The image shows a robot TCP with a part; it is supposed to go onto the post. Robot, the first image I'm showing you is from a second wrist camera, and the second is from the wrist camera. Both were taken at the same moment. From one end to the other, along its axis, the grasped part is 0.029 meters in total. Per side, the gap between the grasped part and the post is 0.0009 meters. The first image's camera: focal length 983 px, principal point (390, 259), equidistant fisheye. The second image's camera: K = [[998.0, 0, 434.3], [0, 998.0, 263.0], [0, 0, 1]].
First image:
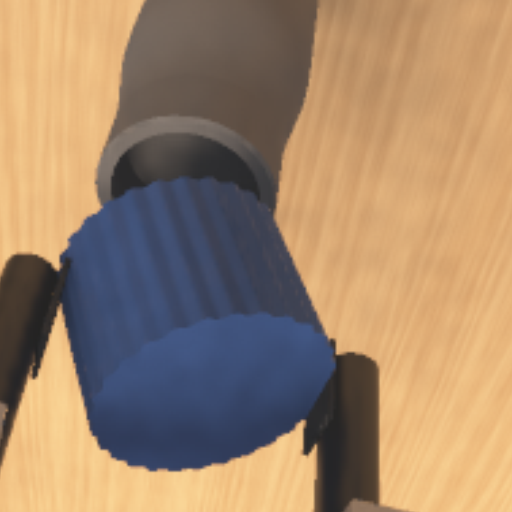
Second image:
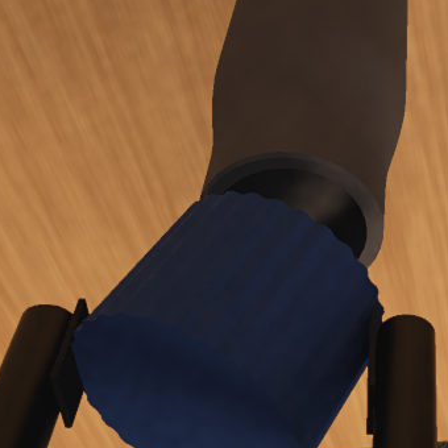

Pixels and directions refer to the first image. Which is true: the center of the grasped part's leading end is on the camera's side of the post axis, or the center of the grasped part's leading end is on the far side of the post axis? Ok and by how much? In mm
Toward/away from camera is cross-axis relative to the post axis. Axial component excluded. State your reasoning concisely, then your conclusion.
The first image: leading end at (169, 264), post at (184, 195)
The second image: leading end at (278, 286), post at (290, 230)
Let g be the gap along the axis, d the offset away from the first image's camera, and s the offset to the right in the first image
s ≈ 0.1 mm
In the first image it looks 12.1 mm out along the axis: 0.63 g + 0.77 d = 12.1
In the second image it looks 9.7 mm out along the axis: 0.65 g - 0.74 d + 0.19 s = 9.7
Solving: g = 17.0 mm, d = 1.8 mm
So: far side, 1.8 mm
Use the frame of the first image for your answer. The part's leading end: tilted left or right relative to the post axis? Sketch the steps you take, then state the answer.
Leading end at (169, 264)
20 mm back along its center line: (199, 354)
If it were straight, that would be at (150, 350)
The difference has a component of 49.3 px right
At about 6.35 px/mm, that's 49.3 / 6.35 = 7.8 mm
Its tail end leans asin(7.8 / 20) = 23° that way, so its leading end points left
So: left
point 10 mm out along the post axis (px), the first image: (176, 230)
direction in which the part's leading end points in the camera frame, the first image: [-0.38, -0.71, 0.60]
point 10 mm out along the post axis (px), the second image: (284, 267)
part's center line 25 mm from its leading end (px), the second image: (197, 393)
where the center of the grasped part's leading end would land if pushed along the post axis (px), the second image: (288, 222)
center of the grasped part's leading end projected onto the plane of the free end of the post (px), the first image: (183, 202)
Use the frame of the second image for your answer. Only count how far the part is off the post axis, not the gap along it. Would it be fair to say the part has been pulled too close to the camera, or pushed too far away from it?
pulled
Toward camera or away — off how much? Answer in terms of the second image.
1.7 mm toward the camera.
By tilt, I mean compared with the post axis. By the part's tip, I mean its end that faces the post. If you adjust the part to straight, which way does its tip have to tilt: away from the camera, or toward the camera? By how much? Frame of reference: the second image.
Away from the camera, 6 degrees
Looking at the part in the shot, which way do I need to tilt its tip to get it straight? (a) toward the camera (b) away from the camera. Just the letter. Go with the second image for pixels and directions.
b
